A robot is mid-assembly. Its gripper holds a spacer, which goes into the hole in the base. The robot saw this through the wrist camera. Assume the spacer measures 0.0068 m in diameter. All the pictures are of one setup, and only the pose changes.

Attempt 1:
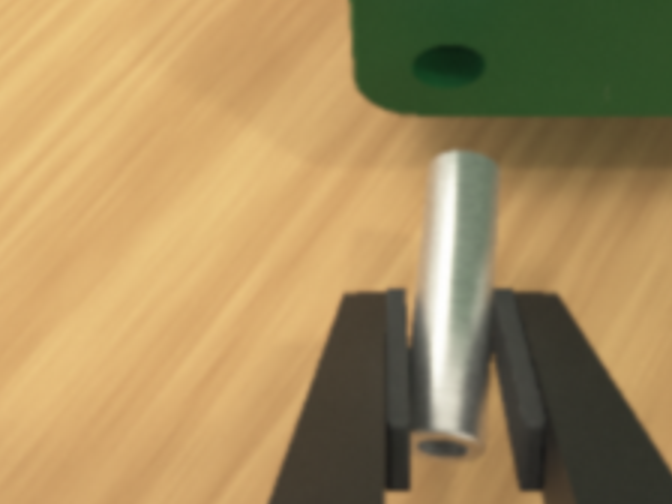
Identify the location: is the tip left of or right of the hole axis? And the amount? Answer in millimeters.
right, 1 mm
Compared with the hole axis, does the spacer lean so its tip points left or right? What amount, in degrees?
right, 6 degrees
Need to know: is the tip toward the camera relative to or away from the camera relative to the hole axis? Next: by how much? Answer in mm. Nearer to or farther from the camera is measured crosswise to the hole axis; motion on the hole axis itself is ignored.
away, 3 mm

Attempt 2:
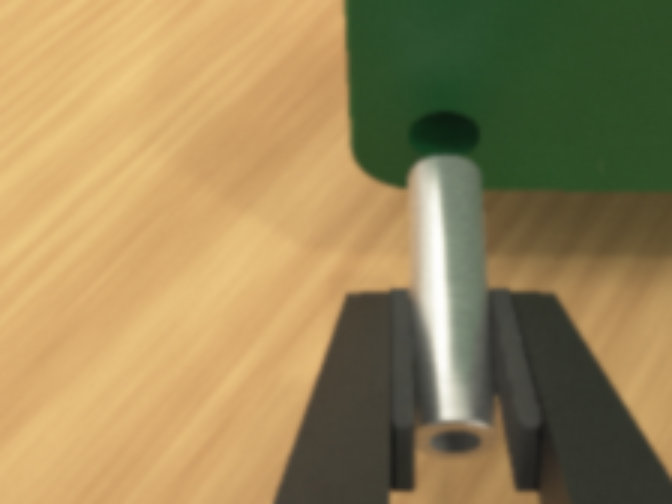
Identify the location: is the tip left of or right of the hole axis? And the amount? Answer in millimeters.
0 mm
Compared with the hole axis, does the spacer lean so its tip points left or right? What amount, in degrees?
0 degrees
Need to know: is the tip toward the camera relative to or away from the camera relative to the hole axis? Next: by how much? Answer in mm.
0 mm

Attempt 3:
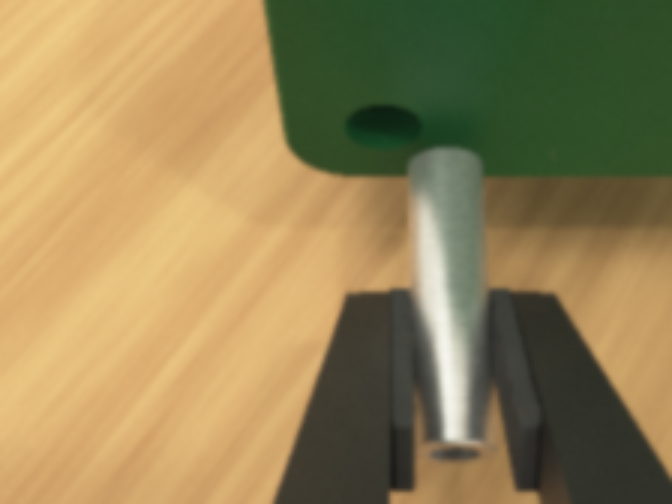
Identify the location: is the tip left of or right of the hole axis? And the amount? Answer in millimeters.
right, 6 mm
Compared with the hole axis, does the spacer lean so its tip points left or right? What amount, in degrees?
0 degrees
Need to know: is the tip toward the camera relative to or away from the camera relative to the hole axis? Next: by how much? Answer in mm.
away, 4 mm

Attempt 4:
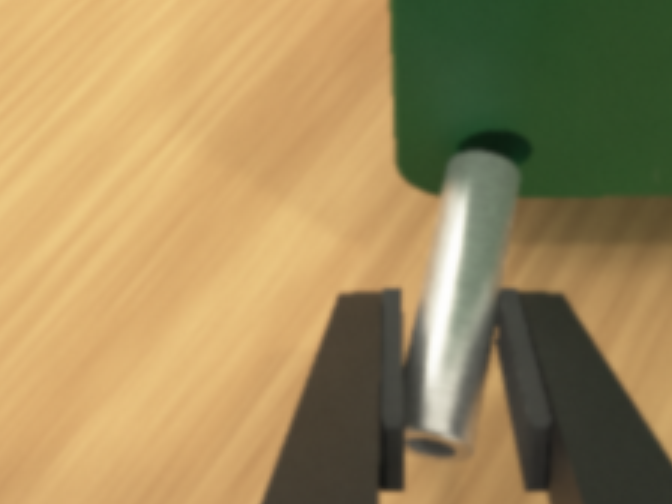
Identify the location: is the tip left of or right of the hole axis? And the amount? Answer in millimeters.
left, 1 mm
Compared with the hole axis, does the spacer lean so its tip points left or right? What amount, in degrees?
right, 12 degrees
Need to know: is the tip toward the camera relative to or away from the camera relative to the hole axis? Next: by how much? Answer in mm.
away, 1 mm

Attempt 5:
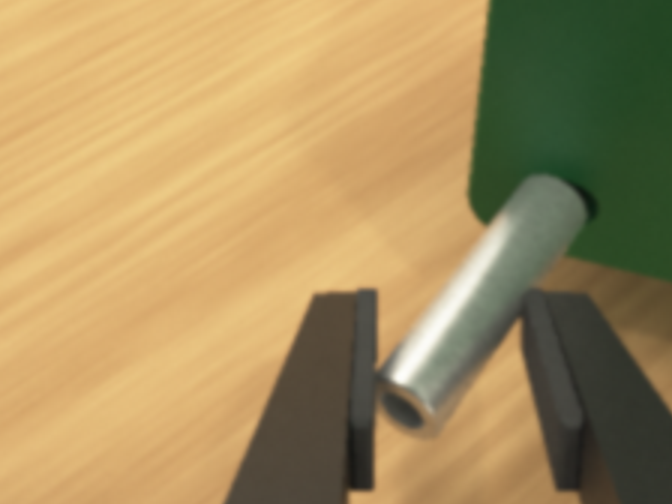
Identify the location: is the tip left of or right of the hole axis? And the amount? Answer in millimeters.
left, 1 mm
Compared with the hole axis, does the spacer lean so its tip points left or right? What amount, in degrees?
right, 17 degrees
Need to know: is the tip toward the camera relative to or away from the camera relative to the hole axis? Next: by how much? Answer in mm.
toward, 1 mm

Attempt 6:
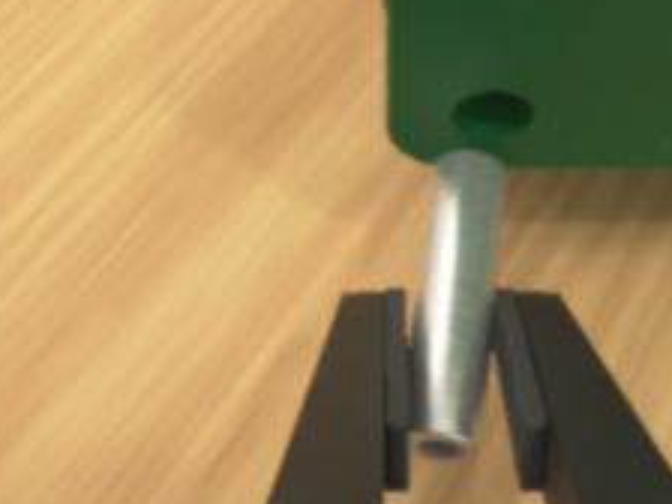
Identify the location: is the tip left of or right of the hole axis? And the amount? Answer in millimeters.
left, 2 mm
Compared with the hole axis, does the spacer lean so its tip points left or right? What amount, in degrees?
right, 8 degrees
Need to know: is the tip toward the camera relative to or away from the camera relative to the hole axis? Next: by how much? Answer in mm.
away, 8 mm

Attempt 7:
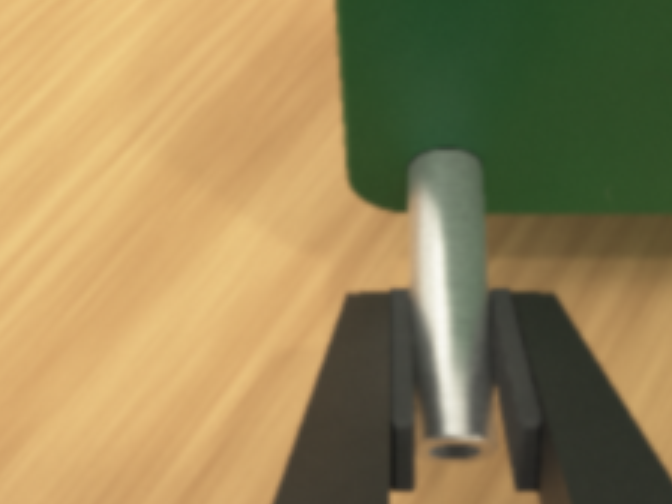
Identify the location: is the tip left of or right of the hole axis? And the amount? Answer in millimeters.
0 mm
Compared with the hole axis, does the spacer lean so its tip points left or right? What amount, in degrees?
0 degrees
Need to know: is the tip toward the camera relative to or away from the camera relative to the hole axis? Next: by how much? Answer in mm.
0 mm

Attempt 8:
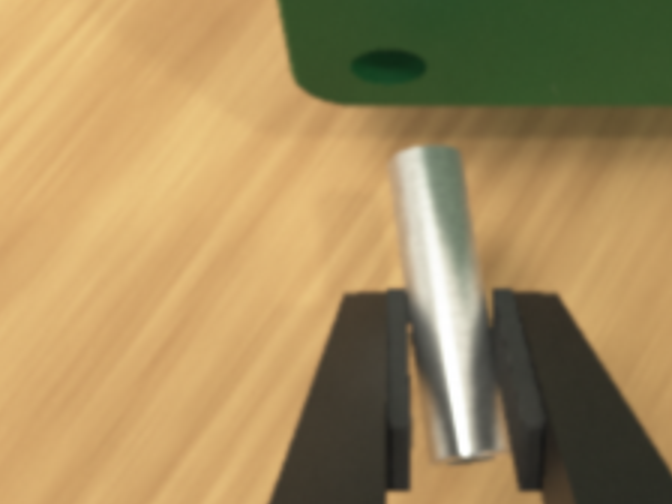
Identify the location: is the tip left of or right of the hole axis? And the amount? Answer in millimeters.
right, 3 mm
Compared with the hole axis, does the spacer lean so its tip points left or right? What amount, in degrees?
left, 7 degrees
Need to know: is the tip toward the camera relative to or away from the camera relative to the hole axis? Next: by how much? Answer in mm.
away, 1 mm
